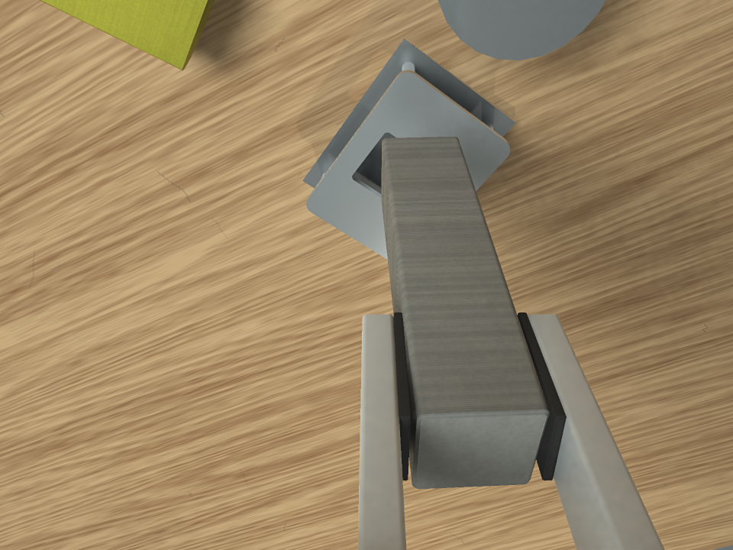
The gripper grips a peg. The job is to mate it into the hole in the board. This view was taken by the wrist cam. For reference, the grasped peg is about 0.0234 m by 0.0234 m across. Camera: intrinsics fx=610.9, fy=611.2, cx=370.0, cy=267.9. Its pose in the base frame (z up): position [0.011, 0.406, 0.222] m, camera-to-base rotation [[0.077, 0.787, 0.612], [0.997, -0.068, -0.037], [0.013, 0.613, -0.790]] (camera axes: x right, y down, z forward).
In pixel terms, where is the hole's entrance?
(393, 172)

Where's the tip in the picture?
(418, 170)

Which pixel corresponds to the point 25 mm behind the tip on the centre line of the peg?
(427, 215)

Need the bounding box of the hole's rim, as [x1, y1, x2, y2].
[350, 130, 437, 210]

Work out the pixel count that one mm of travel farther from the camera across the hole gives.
2.4

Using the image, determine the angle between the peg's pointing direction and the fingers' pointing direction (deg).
9

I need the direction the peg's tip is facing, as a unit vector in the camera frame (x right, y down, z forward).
[-0.05, -0.63, 0.77]

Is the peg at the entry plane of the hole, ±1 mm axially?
no

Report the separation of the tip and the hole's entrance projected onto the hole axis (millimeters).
36.7

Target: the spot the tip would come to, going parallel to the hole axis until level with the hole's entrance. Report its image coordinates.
(417, 125)

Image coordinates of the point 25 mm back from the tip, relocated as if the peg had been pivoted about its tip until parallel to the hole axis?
(419, 209)

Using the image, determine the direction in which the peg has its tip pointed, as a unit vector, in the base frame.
[-0.03, -0.03, -1.00]

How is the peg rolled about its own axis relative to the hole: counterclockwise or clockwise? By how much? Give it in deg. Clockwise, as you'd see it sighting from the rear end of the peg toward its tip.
35° counterclockwise

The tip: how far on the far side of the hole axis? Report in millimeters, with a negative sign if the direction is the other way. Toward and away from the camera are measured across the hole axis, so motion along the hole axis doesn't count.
-18.8

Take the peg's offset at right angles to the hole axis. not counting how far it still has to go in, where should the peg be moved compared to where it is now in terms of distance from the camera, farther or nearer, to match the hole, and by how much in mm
farther, 18.8 mm

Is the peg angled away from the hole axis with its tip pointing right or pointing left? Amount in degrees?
6° left

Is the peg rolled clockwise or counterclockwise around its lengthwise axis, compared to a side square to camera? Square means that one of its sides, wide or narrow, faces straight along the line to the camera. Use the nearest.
clockwise

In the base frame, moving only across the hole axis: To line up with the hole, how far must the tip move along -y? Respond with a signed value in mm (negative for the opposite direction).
+9.8

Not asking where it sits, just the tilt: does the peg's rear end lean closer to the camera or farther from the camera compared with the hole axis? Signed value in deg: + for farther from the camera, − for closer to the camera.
+4

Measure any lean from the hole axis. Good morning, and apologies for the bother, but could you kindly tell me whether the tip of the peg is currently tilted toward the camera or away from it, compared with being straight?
Toward

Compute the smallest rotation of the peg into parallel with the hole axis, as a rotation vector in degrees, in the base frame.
[5, -5, 0]
